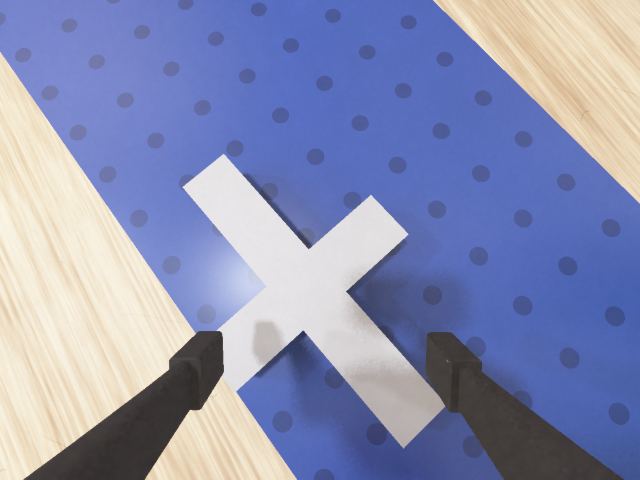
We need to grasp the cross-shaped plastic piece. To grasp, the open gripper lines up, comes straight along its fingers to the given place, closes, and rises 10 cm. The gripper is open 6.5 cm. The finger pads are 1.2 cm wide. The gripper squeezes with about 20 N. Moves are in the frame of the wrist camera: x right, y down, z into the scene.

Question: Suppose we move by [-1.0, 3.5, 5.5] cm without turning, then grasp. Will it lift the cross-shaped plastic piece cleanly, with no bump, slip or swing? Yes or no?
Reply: No
